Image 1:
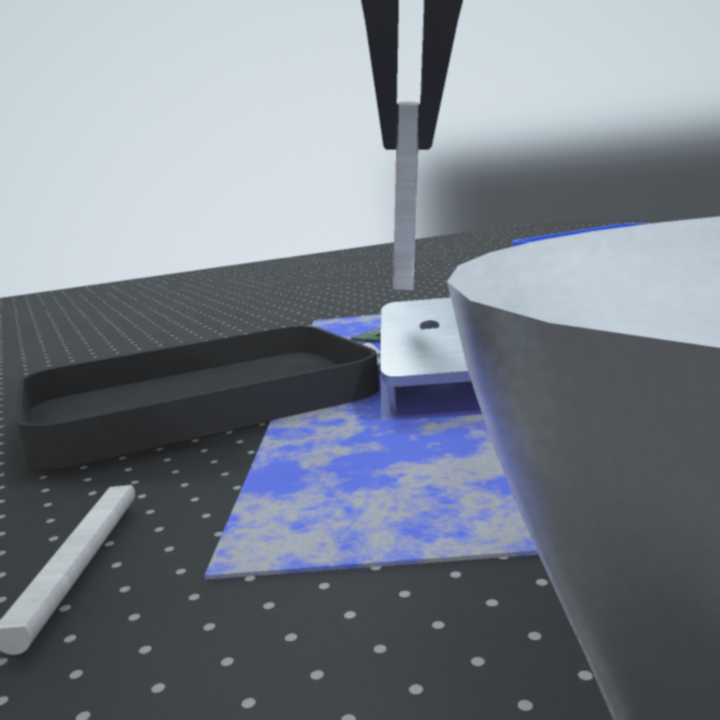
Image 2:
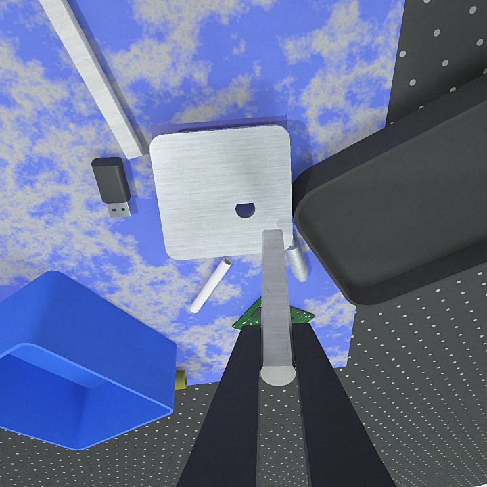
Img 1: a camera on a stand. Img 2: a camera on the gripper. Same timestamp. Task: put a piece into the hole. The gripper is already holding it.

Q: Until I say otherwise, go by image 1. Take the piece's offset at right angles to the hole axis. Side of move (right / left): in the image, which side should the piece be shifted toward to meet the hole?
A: Right

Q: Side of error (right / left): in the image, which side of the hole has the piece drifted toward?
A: Left

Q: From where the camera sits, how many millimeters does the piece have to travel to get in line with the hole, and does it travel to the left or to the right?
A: 11.1 mm, to the right

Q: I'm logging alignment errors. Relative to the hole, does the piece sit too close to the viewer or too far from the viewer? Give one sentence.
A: It sits too far from the viewer.

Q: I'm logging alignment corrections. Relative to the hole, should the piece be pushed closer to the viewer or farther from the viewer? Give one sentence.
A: It should be pushed closer to the viewer.

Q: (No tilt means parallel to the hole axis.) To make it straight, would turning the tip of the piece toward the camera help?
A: No

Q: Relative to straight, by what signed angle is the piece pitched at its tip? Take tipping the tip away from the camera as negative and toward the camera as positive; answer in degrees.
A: +6°

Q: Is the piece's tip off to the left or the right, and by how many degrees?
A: The left, 6°

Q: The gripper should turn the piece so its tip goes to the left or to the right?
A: So the tip goes to the right.

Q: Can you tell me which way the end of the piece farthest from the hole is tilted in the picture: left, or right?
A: Right
